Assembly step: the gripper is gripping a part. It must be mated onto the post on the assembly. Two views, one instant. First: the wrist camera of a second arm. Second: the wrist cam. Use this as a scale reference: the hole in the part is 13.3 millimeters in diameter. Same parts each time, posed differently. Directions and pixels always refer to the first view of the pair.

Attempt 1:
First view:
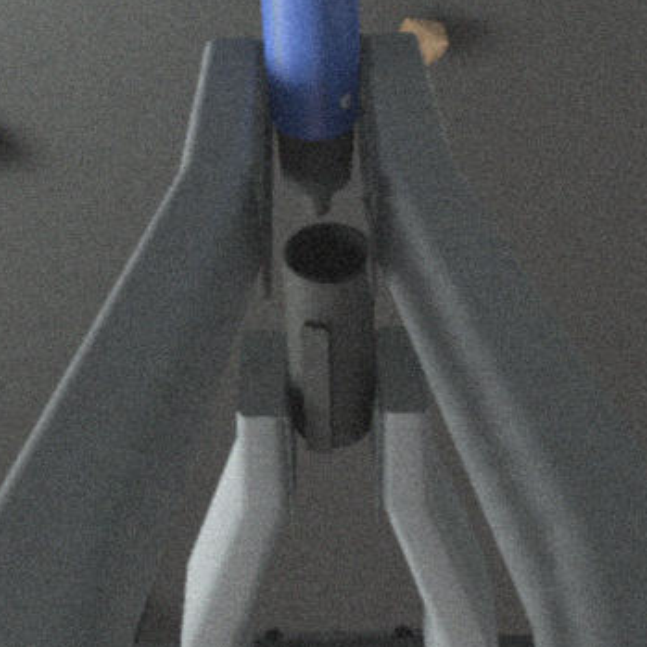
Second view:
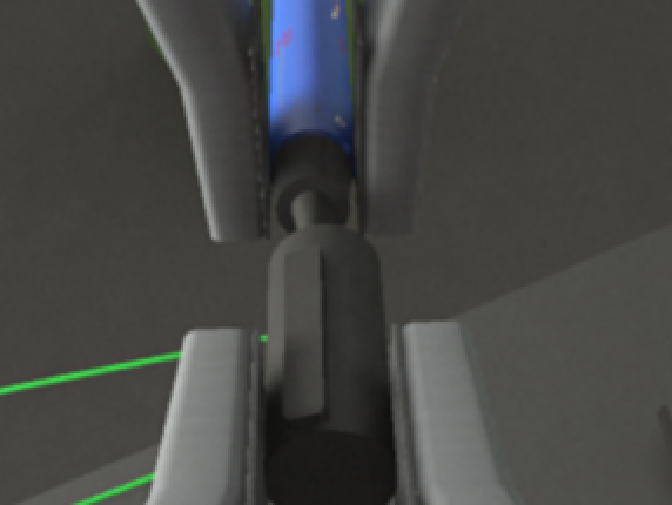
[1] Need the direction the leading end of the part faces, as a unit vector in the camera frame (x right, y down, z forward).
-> [-0.04, -0.82, -0.58]

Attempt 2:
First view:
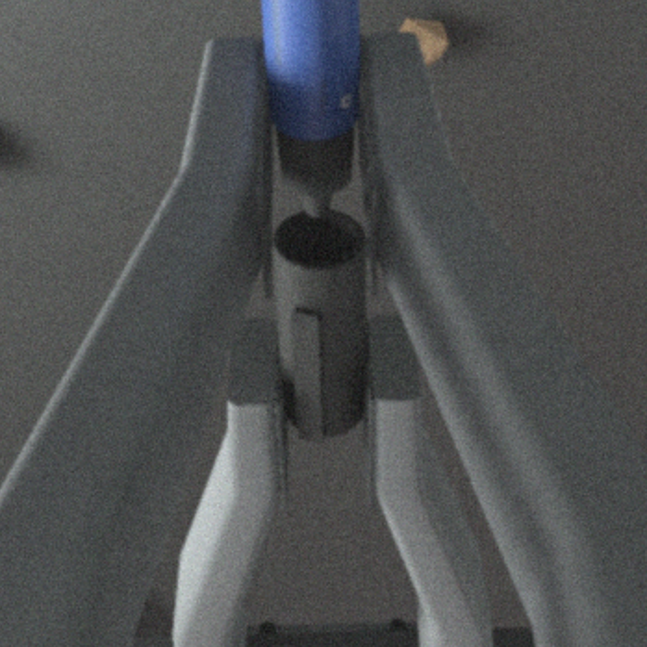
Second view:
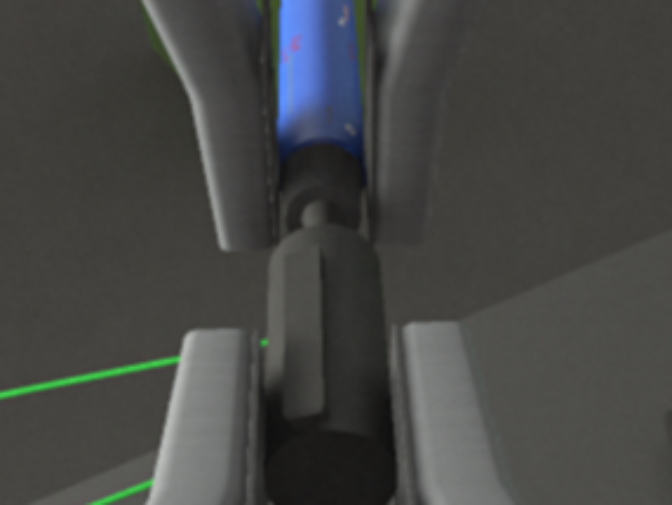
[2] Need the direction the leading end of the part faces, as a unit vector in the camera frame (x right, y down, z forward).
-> [-0.04, -0.82, -0.58]

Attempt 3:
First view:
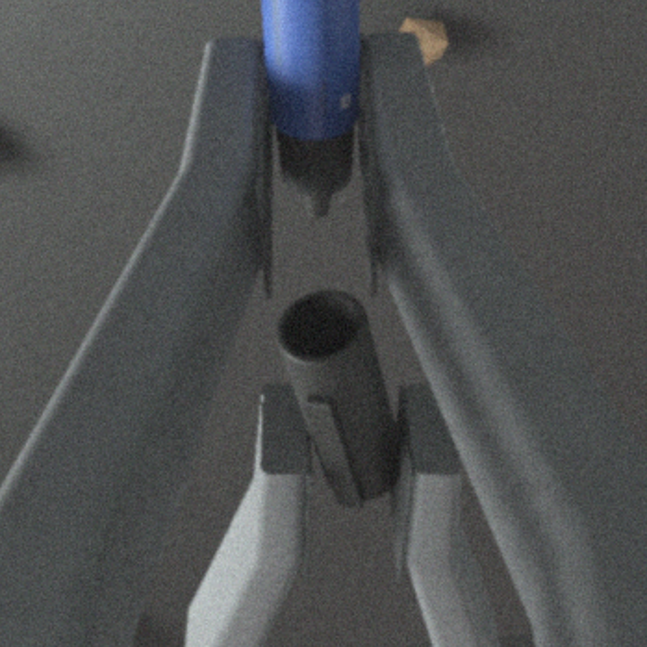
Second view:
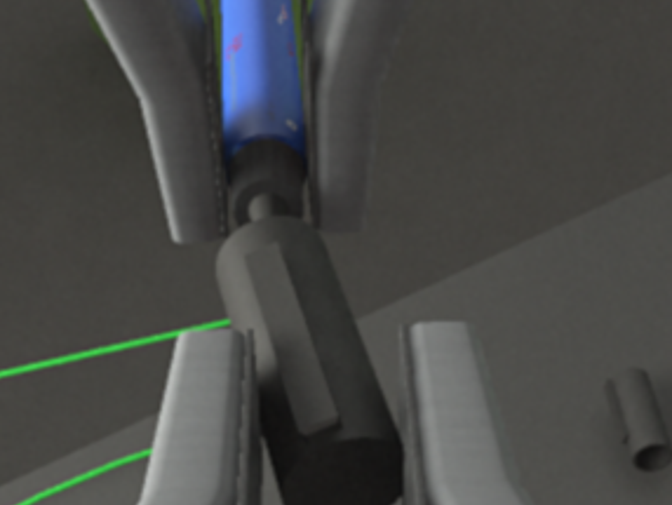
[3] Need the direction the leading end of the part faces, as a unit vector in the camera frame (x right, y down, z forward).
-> [-0.21, -0.76, -0.62]

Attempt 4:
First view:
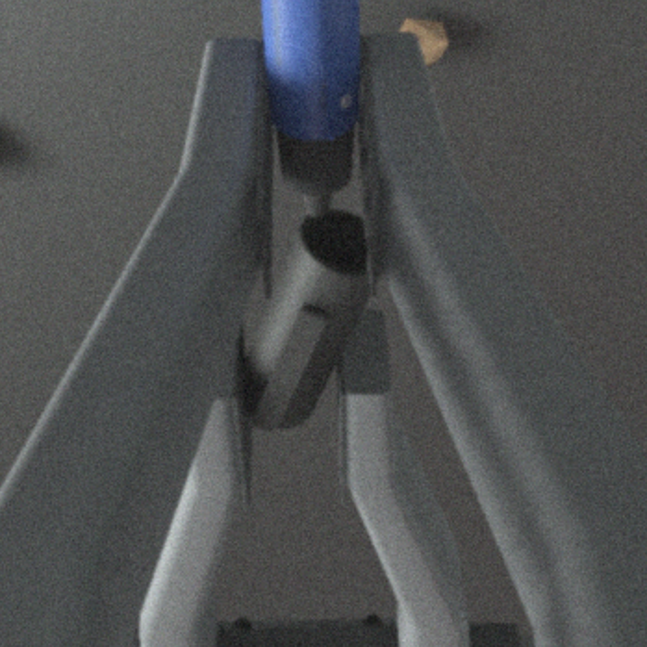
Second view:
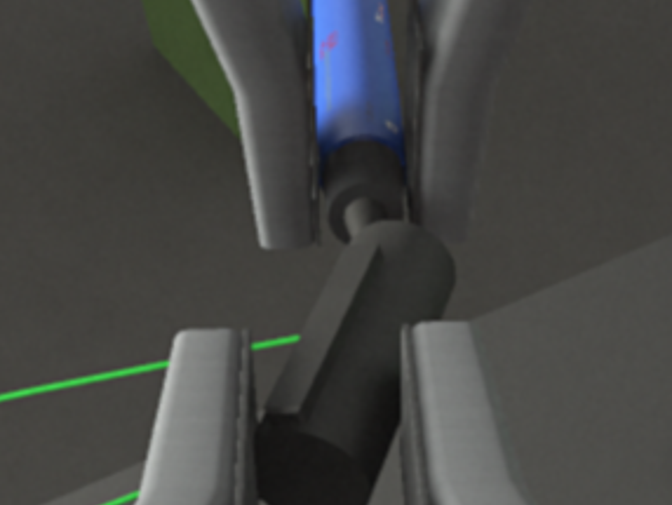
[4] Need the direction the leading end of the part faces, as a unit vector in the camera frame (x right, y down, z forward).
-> [0.28, -0.76, -0.59]

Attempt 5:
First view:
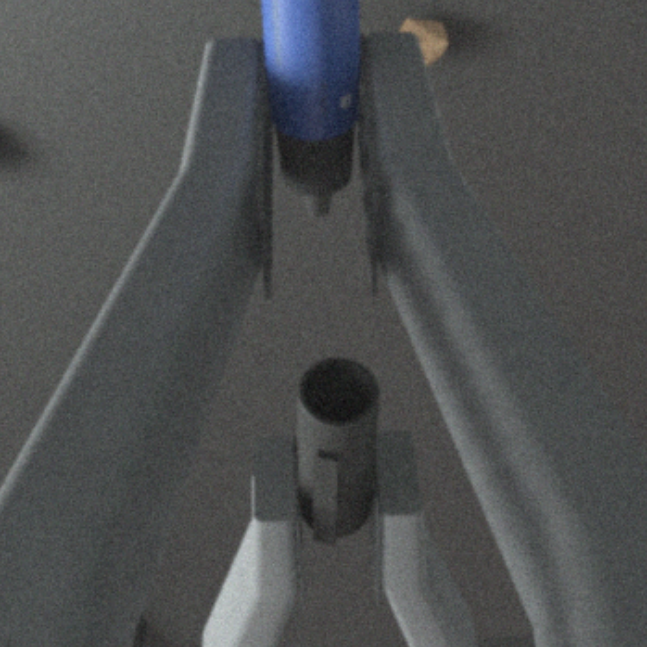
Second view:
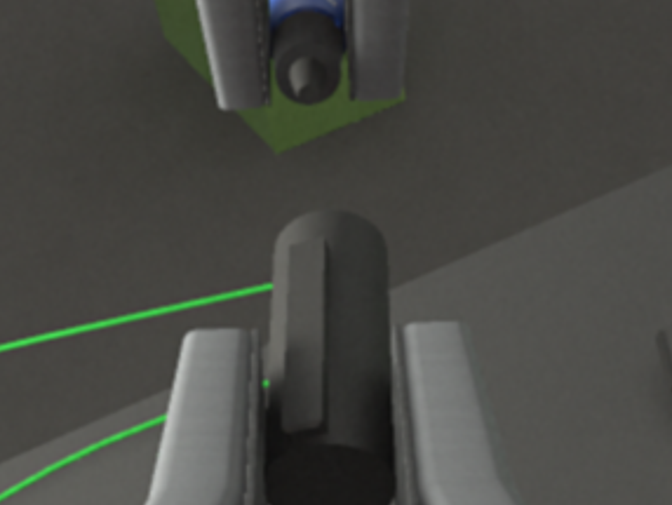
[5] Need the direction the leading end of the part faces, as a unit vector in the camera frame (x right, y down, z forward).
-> [-0.01, -0.76, -0.66]

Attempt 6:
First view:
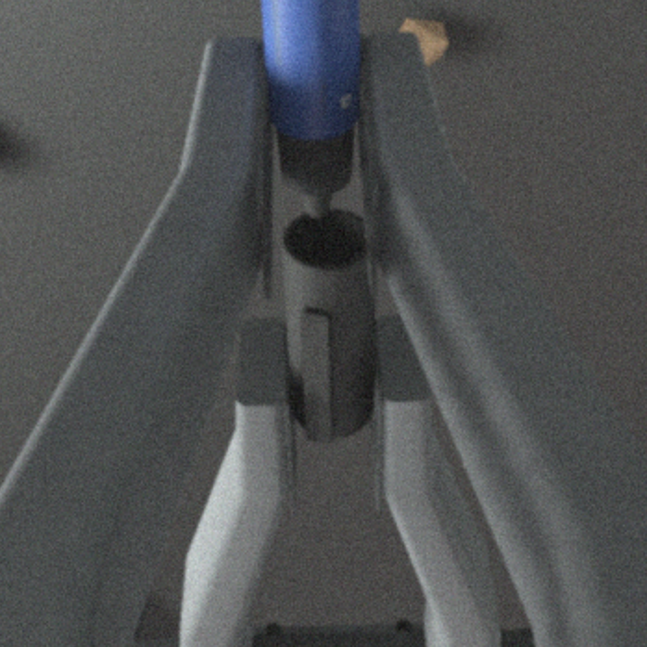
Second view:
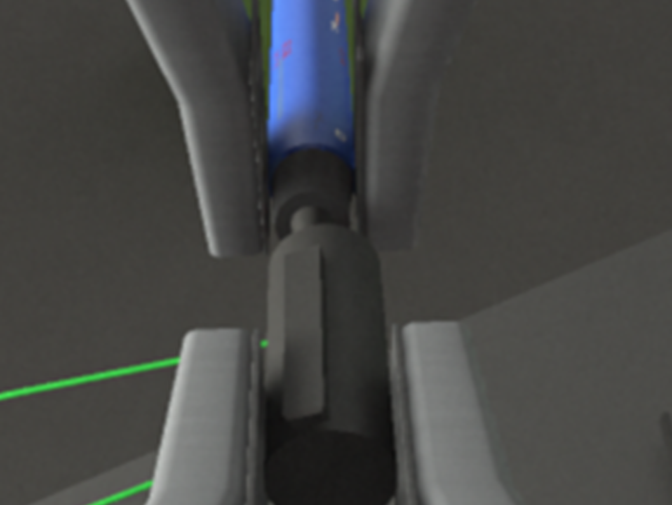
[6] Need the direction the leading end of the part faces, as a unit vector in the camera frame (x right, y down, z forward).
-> [-0.04, -0.82, -0.58]
